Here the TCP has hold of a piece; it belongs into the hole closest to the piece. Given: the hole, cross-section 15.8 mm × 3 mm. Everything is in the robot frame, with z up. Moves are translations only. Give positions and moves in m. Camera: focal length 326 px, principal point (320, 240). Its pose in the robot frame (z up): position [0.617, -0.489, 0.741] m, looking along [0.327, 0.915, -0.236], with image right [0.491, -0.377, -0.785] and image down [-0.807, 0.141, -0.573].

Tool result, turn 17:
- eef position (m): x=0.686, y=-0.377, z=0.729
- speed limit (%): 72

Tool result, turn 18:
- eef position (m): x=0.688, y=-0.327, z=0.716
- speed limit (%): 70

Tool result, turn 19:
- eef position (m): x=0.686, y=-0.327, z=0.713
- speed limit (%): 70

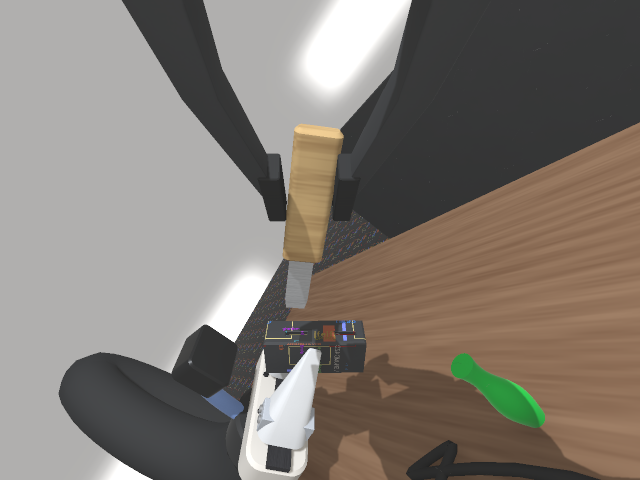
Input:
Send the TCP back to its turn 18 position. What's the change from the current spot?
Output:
x=0.002, y=0.000, z=0.003

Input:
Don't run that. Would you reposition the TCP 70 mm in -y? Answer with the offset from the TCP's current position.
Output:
x=0.000, y=-0.070, z=0.000

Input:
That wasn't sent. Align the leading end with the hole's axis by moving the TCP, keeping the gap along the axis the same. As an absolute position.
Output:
x=0.690, y=-0.323, z=0.714
